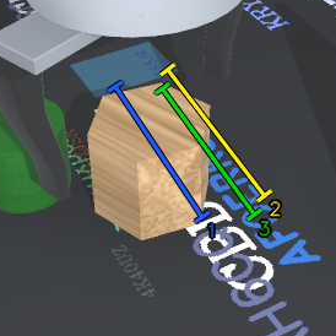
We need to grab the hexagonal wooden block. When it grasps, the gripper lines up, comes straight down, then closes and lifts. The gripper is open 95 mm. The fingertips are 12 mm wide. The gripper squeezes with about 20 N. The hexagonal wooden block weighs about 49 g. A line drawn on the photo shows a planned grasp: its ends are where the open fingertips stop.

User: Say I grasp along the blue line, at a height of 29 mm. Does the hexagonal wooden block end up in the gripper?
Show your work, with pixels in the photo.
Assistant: Open fingertips: (115, 86) and (202, 217)
Way in: clear.
The fingers overlap it by 15 mm from their tips.
Width at the pads: 46 mm
Once gripped, the pads press on it head-on.
Weight: about 49 g
Center of mass: (151, 159), 2 mm horizontally from the middle of where it's gripped
The pads can hold that.
Answer: Yes
